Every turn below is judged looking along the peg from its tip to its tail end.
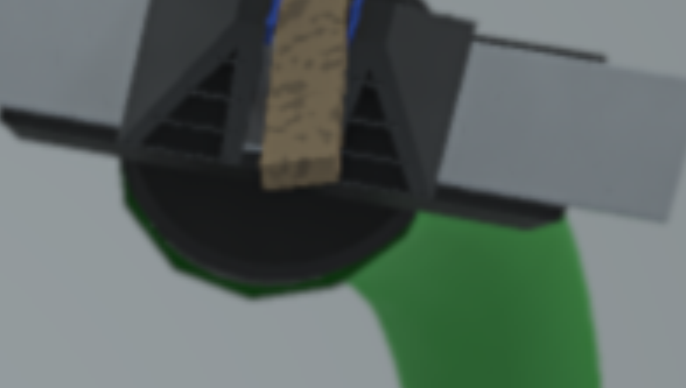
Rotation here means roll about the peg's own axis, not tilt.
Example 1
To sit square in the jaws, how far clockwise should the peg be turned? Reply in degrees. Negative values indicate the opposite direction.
18
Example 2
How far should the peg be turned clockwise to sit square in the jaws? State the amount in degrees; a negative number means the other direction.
18
